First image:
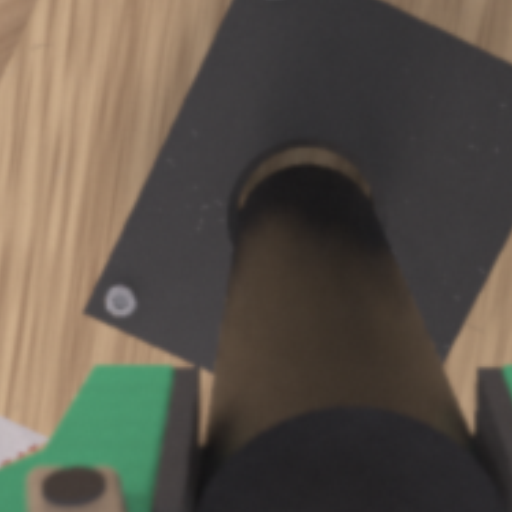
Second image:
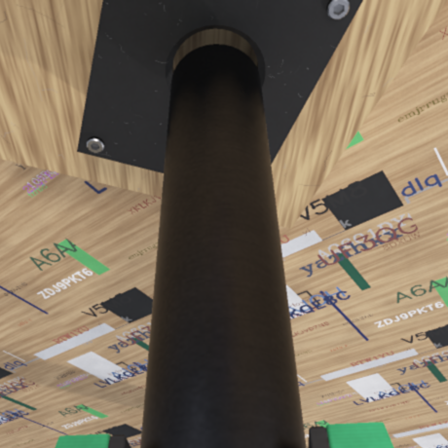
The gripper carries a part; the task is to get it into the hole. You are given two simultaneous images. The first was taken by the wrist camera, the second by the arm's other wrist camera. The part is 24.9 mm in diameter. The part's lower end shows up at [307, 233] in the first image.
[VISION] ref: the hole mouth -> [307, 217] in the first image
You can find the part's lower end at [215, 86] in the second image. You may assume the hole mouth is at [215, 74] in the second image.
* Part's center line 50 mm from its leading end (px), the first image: [317, 310]
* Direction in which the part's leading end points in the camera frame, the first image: [0.00, -0.12, 0.99]
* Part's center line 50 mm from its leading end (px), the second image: [218, 215]
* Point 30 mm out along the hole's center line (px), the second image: [216, 138]
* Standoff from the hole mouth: 8.3 mm
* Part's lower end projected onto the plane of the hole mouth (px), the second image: [215, 71]
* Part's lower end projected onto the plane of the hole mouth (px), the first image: [305, 224]
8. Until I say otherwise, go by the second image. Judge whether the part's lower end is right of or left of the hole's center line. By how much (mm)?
Right, 0.1 mm
